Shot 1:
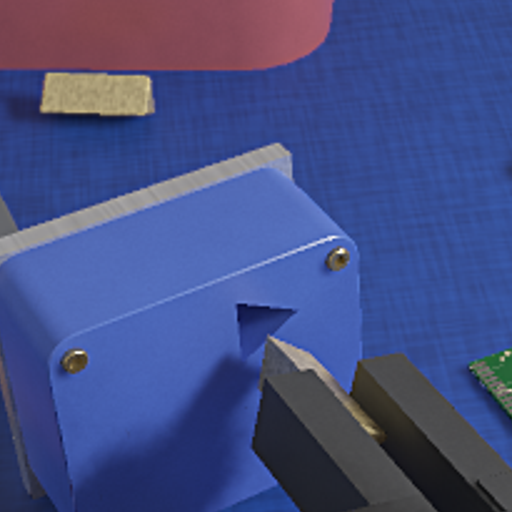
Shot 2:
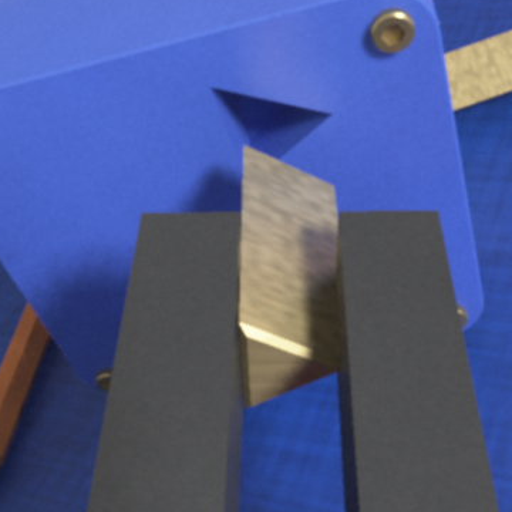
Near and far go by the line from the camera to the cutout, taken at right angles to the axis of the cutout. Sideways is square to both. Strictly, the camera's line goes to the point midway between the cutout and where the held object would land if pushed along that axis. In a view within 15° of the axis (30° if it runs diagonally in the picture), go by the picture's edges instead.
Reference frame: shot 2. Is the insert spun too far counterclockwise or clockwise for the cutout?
Clockwise
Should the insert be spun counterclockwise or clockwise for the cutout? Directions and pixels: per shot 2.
Counterclockwise
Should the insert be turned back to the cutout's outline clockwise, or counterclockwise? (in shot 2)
counterclockwise
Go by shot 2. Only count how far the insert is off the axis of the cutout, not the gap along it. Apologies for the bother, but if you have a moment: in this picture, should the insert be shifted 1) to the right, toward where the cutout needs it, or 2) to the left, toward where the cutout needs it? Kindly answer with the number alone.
2
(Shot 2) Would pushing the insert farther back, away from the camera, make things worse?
Yes
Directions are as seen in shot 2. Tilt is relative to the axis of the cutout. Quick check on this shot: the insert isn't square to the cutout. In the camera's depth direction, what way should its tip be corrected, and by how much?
Toward the camera, 2°
